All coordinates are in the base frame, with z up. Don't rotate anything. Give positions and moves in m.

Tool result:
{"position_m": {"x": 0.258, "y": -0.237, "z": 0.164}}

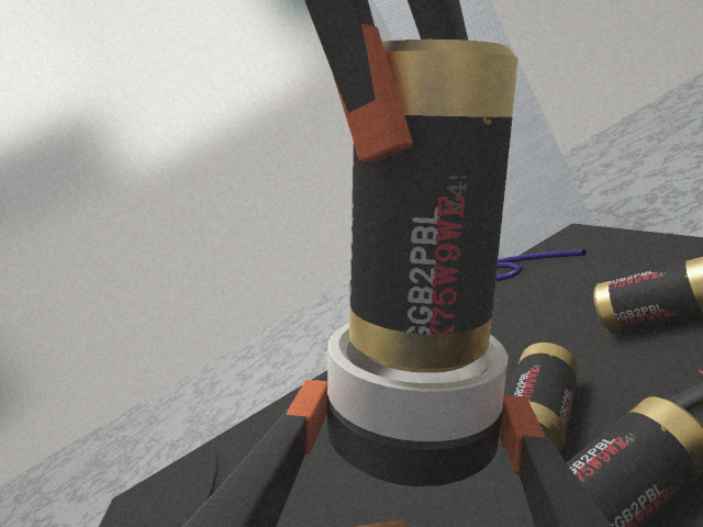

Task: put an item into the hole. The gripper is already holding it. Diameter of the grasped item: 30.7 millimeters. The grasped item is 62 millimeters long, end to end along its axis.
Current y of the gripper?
-0.237 m
